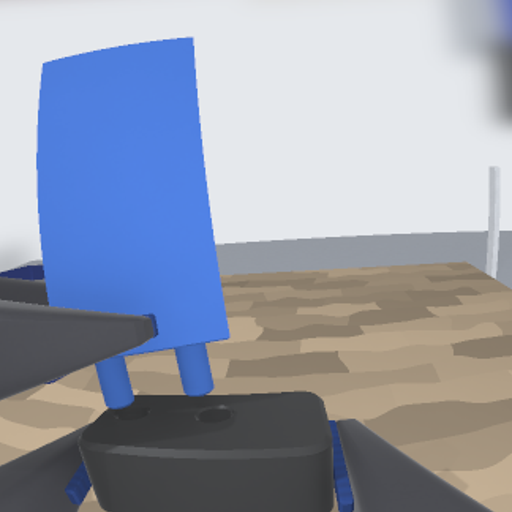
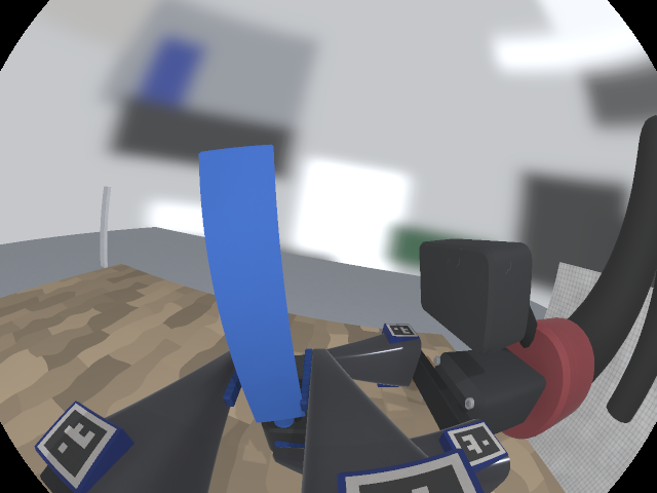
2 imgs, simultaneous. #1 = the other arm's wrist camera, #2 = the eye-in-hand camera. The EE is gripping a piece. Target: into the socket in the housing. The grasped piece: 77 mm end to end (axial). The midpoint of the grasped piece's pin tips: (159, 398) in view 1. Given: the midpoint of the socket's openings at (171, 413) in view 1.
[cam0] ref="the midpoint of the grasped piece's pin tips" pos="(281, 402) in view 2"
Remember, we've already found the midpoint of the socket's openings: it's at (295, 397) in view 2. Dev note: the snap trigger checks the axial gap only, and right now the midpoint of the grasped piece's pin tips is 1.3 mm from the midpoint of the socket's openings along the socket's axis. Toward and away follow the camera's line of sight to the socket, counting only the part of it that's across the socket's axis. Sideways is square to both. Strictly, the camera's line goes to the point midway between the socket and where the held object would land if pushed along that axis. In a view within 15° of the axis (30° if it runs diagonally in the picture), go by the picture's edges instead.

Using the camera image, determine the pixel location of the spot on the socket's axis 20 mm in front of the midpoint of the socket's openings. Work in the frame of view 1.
(156, 317)
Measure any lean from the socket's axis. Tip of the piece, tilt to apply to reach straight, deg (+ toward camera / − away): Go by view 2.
4°
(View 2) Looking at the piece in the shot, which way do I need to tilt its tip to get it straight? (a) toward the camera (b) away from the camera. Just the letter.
a
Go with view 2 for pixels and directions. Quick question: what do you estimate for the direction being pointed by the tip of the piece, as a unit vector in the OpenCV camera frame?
[0.05, 0.98, 0.21]
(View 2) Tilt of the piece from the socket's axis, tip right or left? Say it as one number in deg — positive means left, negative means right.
-3
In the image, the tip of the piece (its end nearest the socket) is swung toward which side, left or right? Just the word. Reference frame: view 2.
right
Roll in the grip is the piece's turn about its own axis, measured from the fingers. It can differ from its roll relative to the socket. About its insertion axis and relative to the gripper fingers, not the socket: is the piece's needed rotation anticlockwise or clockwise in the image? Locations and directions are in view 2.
clockwise
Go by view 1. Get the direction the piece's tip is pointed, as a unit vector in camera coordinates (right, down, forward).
[0.15, 0.99, 0.04]
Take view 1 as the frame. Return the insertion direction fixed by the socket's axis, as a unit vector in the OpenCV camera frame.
[0.07, 1.00, 0.07]
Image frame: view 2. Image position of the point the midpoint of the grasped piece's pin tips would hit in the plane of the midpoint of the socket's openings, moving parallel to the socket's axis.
(281, 404)
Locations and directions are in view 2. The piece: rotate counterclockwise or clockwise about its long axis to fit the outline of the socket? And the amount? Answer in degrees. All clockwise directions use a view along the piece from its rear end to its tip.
Clockwise, 14°
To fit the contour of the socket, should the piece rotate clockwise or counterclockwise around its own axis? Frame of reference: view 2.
Clockwise
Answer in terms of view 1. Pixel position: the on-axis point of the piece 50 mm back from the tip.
(122, 166)
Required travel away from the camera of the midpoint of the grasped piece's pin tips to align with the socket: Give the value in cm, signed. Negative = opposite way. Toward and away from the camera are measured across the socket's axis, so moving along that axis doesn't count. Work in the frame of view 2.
+0.28
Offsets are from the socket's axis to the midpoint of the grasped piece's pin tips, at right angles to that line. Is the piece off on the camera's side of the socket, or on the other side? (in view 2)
the camera's side
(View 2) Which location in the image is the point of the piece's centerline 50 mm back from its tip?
(253, 269)
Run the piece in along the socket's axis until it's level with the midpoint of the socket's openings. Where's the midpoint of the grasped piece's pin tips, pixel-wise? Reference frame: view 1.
(160, 404)
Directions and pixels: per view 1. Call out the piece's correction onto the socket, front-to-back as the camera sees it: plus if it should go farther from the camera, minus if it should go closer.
-5.7 mm
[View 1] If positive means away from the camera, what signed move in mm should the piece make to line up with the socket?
-5.7 mm
